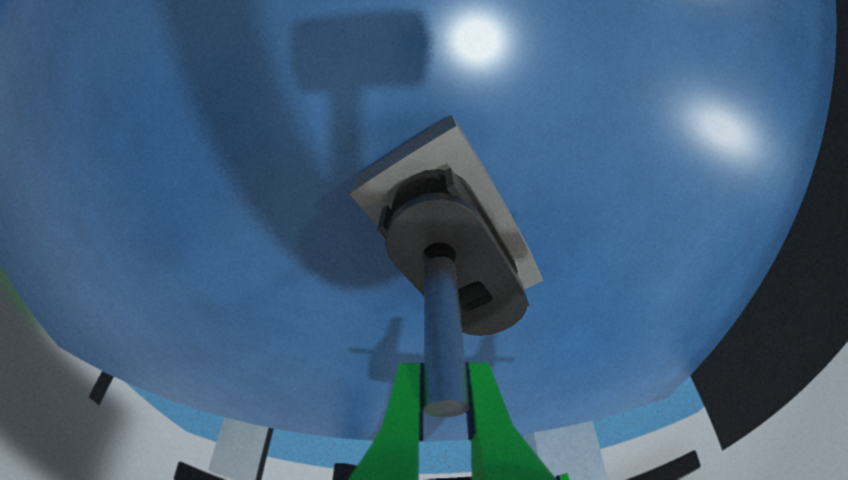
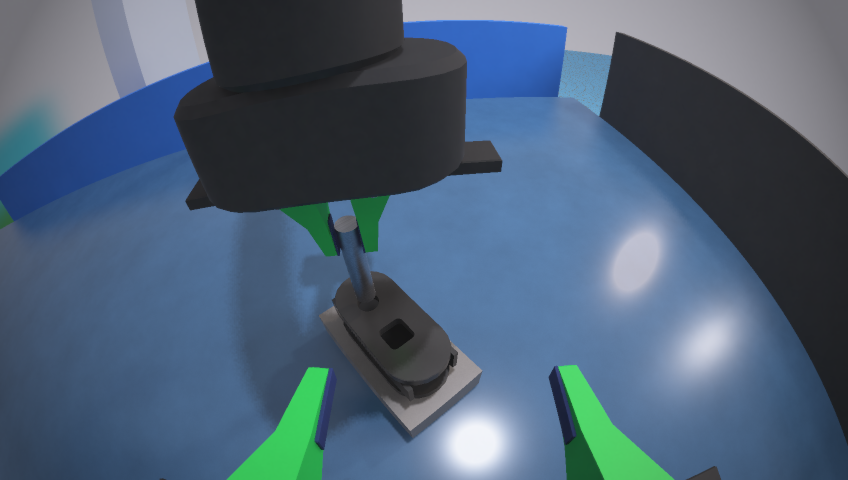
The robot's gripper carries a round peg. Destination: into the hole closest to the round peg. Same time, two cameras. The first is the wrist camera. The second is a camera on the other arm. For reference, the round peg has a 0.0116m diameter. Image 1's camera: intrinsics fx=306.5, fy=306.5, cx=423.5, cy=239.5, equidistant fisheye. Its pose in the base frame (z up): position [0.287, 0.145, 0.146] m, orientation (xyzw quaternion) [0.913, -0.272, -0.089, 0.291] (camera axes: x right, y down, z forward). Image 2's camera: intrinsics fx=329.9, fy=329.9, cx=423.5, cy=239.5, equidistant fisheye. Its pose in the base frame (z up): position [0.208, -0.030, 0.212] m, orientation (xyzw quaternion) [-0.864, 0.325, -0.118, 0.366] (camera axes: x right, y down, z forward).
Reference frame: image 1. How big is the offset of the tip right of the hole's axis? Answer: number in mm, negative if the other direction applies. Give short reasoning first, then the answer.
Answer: Tip at [439, 268], hole at [439, 256]
Gap along the axis ≈ 7.7 mm
Pushed straight in, it lands at [439, 256]
Its miss has a component of 0.0 px right
Scale that way ≈ 2.53 px/mm
Offset = 0.0 / 2.53 = 0.0 mm
Answer: 0.0
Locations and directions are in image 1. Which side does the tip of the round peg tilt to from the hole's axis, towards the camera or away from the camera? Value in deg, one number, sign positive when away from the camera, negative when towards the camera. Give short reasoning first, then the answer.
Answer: Tip at [439, 268]
50 mm back along its center line: [445, 391]
If it were straight, that would be at [445, 391]
The difference has a component of 0.3 px away from the camera
At about 1.61 px/mm, that's 0.3 / 1.61 = 0.2 mm
Its tail end leans asin(0.2 / 50) = 0° that way
Answer: 0
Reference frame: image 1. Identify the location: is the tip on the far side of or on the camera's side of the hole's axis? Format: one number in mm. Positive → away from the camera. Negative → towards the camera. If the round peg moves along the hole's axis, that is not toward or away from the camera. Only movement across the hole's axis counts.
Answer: 0.0
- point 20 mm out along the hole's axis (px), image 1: [441, 291]
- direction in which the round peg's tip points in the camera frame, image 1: [0.00, -0.58, 0.81]
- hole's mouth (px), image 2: [367, 302]
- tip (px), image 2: [365, 294]
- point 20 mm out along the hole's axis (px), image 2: [362, 281]
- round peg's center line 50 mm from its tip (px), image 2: [348, 231]
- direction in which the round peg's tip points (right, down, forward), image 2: [0.03, 0.71, 0.71]
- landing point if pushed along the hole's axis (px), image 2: [367, 302]
